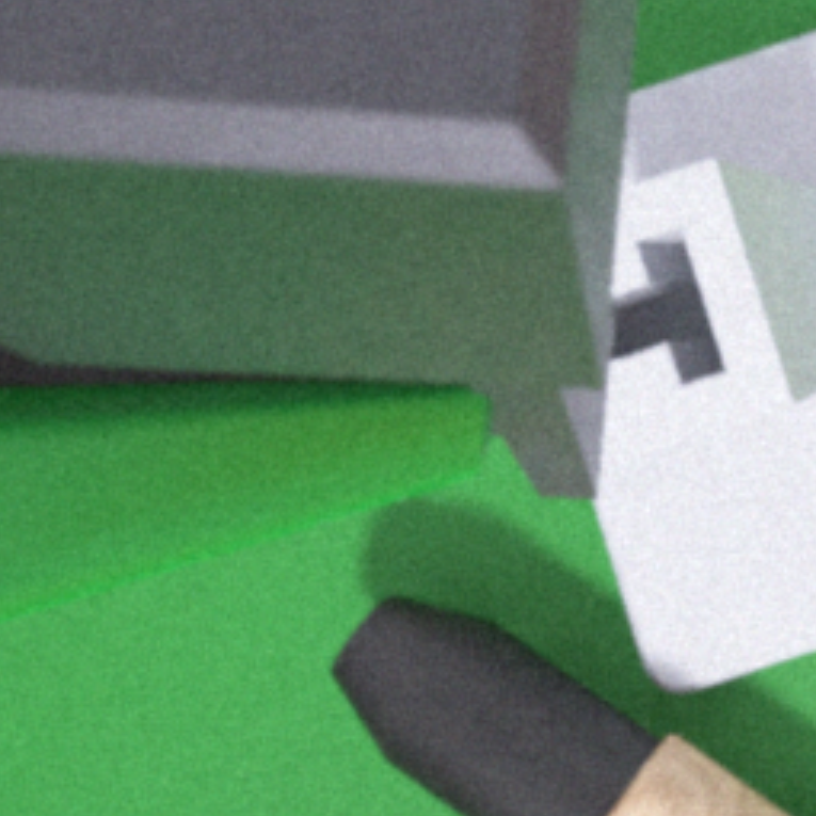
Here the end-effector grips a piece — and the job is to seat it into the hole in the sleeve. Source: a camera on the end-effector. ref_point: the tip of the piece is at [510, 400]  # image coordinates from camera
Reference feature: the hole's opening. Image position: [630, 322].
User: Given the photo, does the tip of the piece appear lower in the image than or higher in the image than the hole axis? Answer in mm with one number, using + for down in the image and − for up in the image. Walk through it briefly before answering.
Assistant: Tip at [510, 400], hole at [630, 322]
Gap along the axis ≈ 34.1 mm
Pushed straight in, it lands at [632, 371]
Its miss has a component of 49.4 px down in the image
Scale that way ≈ 11.68 px/mm
Offset = 49.4 / 11.68 = 4.2 mm
Answer: +4.2
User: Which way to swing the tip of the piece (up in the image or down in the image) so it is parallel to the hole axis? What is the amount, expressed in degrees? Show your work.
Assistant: Tip at [510, 400]
50 mm back along its center line: [420, 230]
If it were straight, that would be at [139, 486]
The difference has a component of 254.1 px up in the image
At about 23.78 px/mm, that's 254.1 / 23.78 = 10.7 mm
Its tail end leans asin(10.7 / 50) = 12° that way, so its tip points down in the image
Answer: up, 12°
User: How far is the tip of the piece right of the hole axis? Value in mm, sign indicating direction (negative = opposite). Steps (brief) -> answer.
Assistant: Tip at [510, 400], hole at [630, 322]
Gap along the axis ≈ 34.1 mm
Pushed straight in, it lands at [632, 371]
Its miss has a component of 2.7 px right
Scale that way ≈ 11.53 px/mm
Offset = 2.7 / 11.53 = 0.2 mm
Answer: +0.2
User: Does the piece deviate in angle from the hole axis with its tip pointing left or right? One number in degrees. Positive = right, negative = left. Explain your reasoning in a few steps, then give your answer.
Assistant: Tip at [510, 400]
50 mm back along its center line: [420, 230]
If it were straight, that would be at [139, 486]
The difference has a component of 250.6 px right
At about 23.31 px/mm, that's 250.6 / 23.31 = 10.8 mm
Its tail end leans asin(10.8 / 50) = 12° that way, so its tip points left
Answer: -12
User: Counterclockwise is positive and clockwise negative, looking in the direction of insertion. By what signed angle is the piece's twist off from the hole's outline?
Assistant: -21°
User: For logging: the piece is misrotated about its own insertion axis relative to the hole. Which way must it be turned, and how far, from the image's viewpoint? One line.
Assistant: counterclockwise 21 degrees
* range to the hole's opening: 16.7 cm
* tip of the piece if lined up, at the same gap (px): [508, 337]
